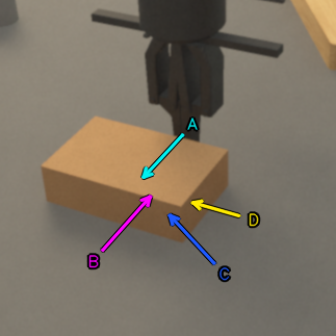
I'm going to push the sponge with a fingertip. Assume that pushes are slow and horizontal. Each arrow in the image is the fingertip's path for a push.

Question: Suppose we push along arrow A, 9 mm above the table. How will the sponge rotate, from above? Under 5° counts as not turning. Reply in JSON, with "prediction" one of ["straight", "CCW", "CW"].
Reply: {"prediction": "straight"}
